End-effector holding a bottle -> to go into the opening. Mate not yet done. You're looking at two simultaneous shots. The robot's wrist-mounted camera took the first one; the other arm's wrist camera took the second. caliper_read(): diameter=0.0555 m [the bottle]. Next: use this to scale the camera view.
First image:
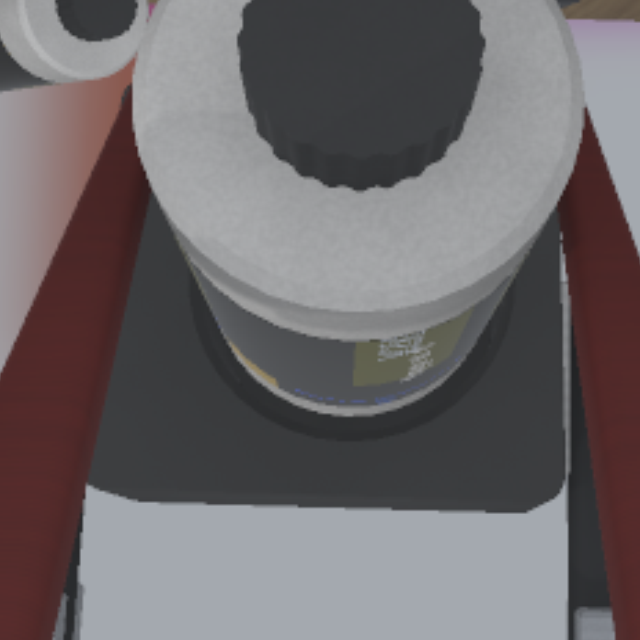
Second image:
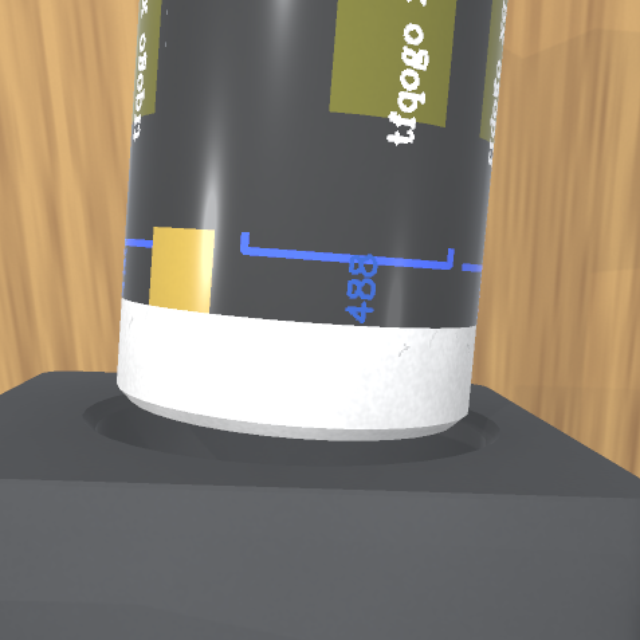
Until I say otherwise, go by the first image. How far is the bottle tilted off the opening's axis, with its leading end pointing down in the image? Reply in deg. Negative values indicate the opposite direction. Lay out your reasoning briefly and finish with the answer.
Leading end at (352, 275)
50 mm back along its center line: (354, 204)
If it were straight, that would be at (341, 203)
The difference has a component of 1.3 px down in the image
At about 5.95 px/mm, that's 1.3 / 5.95 = 0.2 mm
Its rear end leans asin(0.2 / 50) = 0° that way
Answer: 0
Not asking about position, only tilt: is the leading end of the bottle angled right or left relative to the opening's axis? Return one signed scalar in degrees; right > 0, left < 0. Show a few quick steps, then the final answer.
Leading end at (352, 275)
50 mm back along its center line: (354, 204)
If it were straight, that would be at (341, 203)
The difference has a component of 13.4 px right
At about 6.19 px/mm, that's 13.4 / 6.19 = 2.2 mm
Its rear end leans asin(2.2 / 50) = 3° that way, so its leading end points left
Answer: -3
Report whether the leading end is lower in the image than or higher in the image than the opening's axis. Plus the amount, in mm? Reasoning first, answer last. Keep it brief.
Leading end at (352, 275), opening at (352, 273)
Gap along the axis ≈ 2.1 mm
Pushed straight in, it lands at (352, 277)
Its miss has a component of 4.4 px down in the image
Scale that way ≈ 4.87 px/mm
Offset = 4.4 / 4.87 = 0.9 mm
Answer: Lower, 0.9 mm
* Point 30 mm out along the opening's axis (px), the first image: (346, 234)
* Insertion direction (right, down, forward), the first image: [0.00, 0.36, 0.93]
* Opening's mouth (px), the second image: (289, 414)
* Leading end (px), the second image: (290, 403)
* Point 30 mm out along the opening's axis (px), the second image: (296, 228)
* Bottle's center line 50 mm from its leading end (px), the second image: (315, 87)
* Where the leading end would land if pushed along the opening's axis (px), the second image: (290, 415)
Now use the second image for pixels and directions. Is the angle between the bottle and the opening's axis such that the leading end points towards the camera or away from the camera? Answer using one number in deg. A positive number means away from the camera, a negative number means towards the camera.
0
